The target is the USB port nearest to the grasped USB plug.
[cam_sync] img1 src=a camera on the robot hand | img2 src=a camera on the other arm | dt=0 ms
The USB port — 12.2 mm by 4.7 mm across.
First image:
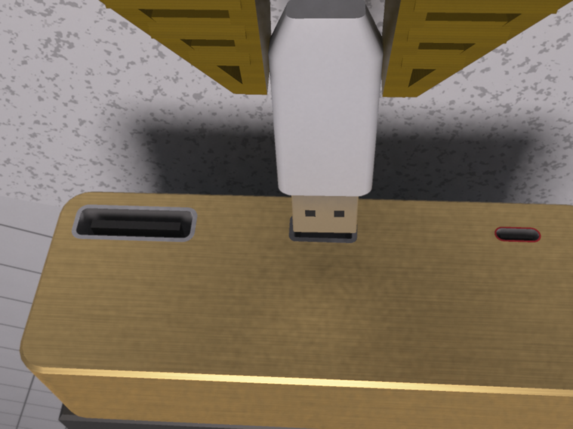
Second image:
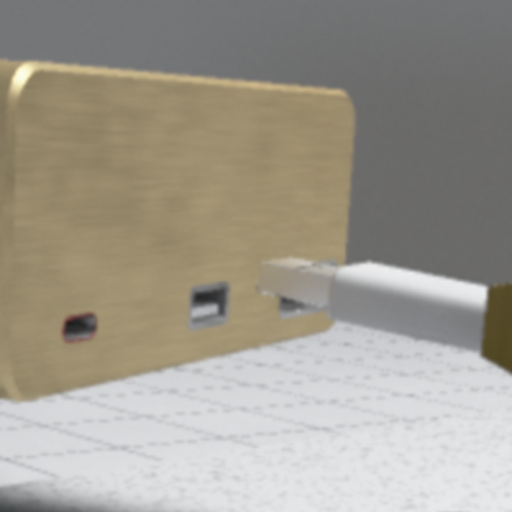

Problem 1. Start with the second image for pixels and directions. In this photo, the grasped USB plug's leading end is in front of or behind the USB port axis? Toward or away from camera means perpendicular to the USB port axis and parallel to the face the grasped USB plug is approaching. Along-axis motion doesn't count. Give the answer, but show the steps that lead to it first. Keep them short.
The second image: leading end at (272, 274), USB port at (209, 305)
The first image: leading end at (324, 224), USB port at (323, 228)
Let g be the gap along the axis, d the offset away from the second image's camera, and s the offset downward in the second image
s ≈ -5.6 mm
In the second image it looks 9.0 mm out along the axis: 0.91 g + 0.42 d = 9.0
In the first image it looks 0.3 mm across the axis (right is positive): -1.0 d + 0.1 s = 0.3
Solving: g = 10.3 mm, d = -0.9 mm
Answer: in front
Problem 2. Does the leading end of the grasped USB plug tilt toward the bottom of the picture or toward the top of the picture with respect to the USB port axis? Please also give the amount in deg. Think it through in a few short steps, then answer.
Leading end at (272, 274)
30 mm back along its center line: (463, 315)
If it were straight, that would be at (465, 291)
The difference has a component of 23.9 px toward the bottom of the picture
At about 7.08 px/mm, that's 23.9 / 7.08 = 3.4 mm
Its tail end leans asin(3.4 / 30) = 7° that way, so its leading end points toward the top of the picture
Answer: up, 7 degrees
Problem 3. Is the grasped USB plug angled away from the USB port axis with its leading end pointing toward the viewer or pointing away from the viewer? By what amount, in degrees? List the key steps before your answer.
If it were straight, the grasped USB plug would be seen about 67° from end-on
It's seen about 69° from end-on
Its tail end leans 69 - 67 = 2° away from the viewer, so its leading end points toward the viewer
Answer: toward, 2 degrees
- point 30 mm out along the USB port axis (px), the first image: (326, 134)
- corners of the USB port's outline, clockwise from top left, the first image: (294, 218), (352, 220), (352, 239), (293, 237)
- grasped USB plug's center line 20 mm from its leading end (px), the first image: (325, 148)
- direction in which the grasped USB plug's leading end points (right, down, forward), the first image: [0.04, 0.65, 0.76]
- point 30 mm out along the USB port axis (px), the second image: (394, 323)
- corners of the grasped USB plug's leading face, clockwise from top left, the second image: (259, 261), (290, 257), (285, 286), (254, 291)
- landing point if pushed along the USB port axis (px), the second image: (210, 268)
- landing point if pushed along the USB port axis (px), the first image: (323, 251)
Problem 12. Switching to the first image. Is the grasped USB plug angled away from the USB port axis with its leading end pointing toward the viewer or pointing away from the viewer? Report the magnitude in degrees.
toward, 7 degrees
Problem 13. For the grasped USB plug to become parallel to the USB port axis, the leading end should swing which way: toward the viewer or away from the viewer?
away
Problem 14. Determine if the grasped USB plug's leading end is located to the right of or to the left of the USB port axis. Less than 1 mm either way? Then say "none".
none
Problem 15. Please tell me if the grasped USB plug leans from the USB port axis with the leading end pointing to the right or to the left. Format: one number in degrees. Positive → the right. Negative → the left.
+1
